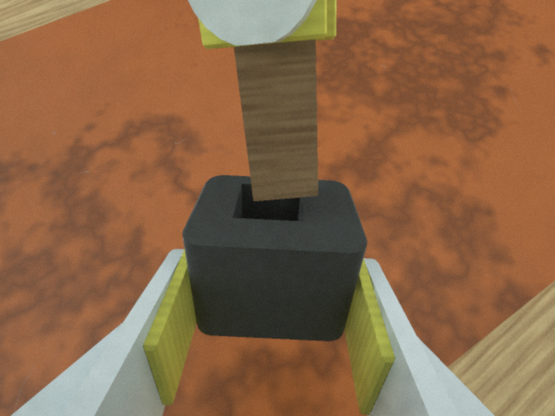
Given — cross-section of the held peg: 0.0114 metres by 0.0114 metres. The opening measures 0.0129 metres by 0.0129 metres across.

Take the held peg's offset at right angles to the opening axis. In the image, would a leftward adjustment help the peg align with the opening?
Yes
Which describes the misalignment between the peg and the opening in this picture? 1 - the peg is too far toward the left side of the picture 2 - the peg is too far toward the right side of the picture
2
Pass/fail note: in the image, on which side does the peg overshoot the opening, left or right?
Right
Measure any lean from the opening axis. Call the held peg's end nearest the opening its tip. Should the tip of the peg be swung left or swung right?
It should be swung left.
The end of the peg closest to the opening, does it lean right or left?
It leans right.
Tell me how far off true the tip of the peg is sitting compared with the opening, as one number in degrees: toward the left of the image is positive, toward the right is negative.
-7°
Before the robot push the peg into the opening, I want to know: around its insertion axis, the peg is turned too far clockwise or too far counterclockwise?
Too far counterclockwise
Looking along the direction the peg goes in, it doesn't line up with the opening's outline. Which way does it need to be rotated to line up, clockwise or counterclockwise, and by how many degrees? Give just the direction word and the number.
clockwise 3
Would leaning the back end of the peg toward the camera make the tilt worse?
No
